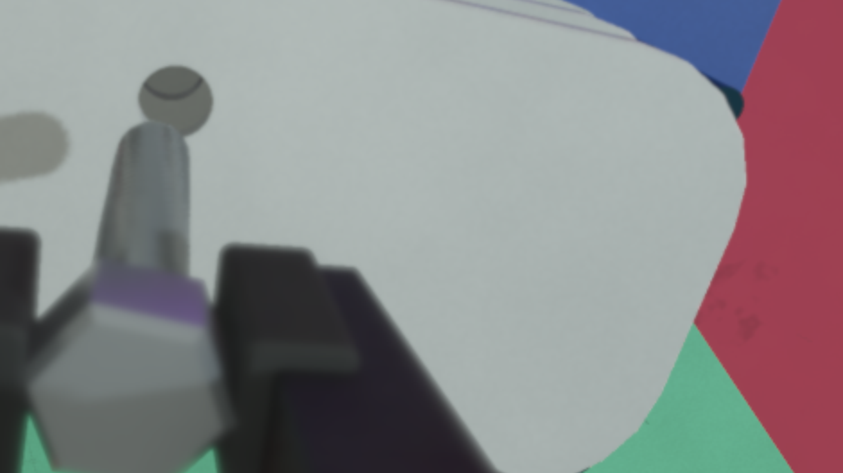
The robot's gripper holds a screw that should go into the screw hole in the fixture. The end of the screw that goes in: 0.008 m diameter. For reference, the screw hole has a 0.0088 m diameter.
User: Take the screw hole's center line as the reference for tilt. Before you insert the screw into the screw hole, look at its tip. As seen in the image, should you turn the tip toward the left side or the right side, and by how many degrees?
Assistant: The left side, 2.1 degrees
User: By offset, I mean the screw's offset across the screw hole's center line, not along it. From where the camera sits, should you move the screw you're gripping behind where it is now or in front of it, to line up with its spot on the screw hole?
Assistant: In front
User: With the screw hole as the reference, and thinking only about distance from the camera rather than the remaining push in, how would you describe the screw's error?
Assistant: Further from the camera than the target
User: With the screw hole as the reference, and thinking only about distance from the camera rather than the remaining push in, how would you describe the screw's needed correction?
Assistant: Closer to the camera
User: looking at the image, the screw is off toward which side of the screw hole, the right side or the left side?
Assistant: the left side
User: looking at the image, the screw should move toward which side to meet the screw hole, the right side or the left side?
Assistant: the right side
